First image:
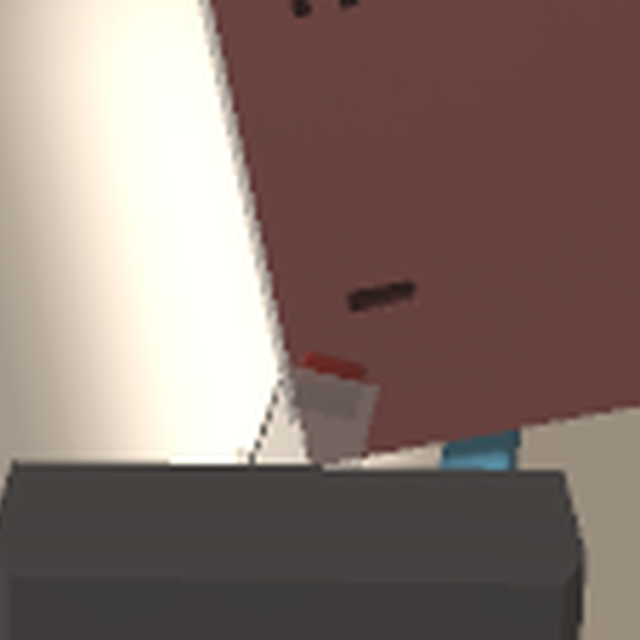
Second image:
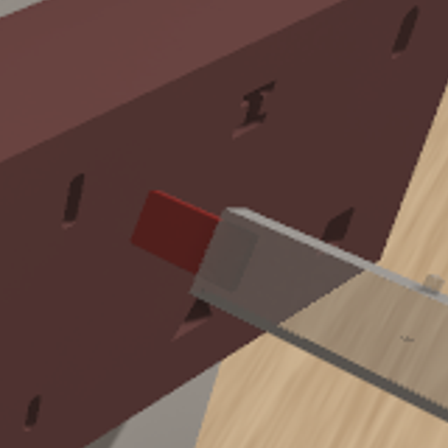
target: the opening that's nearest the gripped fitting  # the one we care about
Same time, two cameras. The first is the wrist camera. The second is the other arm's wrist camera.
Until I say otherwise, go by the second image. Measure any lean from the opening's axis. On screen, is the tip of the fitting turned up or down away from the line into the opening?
down
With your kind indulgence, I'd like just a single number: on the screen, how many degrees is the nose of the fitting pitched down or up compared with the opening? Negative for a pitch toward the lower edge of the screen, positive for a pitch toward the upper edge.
-5.3°
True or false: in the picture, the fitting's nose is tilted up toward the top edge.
False
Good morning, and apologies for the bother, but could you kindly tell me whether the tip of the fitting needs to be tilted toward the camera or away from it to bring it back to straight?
Toward
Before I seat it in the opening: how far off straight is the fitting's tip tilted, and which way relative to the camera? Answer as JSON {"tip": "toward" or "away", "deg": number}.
{"tip": "away", "deg": 3.6}
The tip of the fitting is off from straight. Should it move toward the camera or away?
toward
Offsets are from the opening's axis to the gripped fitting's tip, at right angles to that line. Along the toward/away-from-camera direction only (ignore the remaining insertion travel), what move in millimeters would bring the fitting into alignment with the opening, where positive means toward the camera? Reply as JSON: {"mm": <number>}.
{"mm": -5.3}
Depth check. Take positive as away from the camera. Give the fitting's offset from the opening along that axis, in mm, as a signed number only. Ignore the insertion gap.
-5.3
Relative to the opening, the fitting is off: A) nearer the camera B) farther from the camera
A
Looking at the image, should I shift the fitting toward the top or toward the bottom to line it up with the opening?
Shift it toward the bottom of the image.
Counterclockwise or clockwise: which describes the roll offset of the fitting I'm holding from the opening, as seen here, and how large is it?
Clockwise, 24.2°.
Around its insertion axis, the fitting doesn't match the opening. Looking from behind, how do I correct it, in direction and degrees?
Counter-clockwise by 24.2°
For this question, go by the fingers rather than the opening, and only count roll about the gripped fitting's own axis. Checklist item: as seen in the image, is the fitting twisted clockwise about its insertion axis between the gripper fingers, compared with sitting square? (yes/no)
Yes
